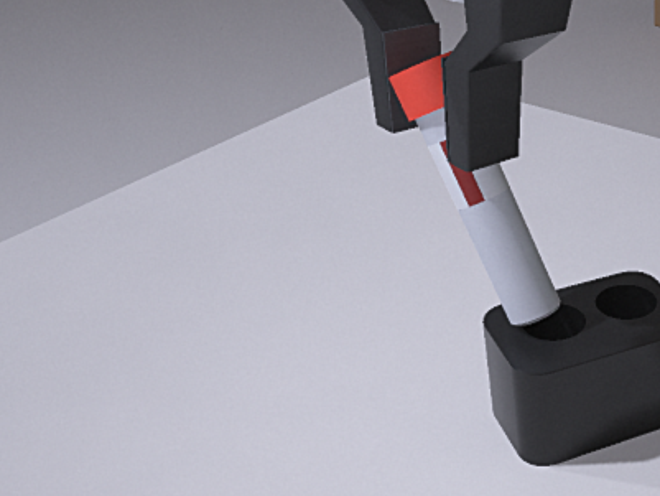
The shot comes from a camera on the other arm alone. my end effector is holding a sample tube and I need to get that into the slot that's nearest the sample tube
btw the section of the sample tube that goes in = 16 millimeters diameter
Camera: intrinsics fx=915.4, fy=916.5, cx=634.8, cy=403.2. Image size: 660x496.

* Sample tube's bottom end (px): (536, 314)
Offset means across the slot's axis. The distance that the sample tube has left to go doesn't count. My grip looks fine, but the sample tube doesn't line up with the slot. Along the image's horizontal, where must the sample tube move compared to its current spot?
To the right of it.
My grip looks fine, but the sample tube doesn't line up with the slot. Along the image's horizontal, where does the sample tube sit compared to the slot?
To the left of it.
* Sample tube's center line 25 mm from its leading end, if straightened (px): (531, 239)
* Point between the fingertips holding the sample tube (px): (446, 140)
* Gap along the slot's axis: 4.4 mm
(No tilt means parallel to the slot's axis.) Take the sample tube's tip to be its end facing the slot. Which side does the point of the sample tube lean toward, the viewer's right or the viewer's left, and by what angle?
The viewer's right, 20.4°
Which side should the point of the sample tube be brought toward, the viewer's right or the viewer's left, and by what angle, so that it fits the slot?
The viewer's left, 20.4°
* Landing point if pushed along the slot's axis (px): (537, 326)
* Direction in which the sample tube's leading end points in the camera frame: [0.37, 0.85, 0.37]
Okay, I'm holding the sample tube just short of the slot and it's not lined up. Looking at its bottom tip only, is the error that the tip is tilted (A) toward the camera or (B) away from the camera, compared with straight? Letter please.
A
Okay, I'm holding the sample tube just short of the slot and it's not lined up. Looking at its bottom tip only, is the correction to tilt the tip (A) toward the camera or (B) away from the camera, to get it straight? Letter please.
B
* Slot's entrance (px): (554, 321)
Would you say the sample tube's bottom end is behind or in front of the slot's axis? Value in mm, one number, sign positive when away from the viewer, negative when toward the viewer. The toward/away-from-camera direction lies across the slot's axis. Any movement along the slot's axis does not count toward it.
-2.3
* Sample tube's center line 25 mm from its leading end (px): (500, 236)
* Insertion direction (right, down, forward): [-0.02, 0.76, 0.65]
